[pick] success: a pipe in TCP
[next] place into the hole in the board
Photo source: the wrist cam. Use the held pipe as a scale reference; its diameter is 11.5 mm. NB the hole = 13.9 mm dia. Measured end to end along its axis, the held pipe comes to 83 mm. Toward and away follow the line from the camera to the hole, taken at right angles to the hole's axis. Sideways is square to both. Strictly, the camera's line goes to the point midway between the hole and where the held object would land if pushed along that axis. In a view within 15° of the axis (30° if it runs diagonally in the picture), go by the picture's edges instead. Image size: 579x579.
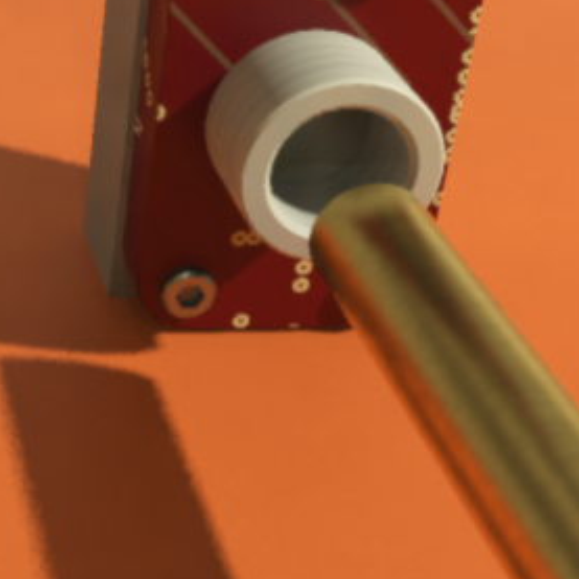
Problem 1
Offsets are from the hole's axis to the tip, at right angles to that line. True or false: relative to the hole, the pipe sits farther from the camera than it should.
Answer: True

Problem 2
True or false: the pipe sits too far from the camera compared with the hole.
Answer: True
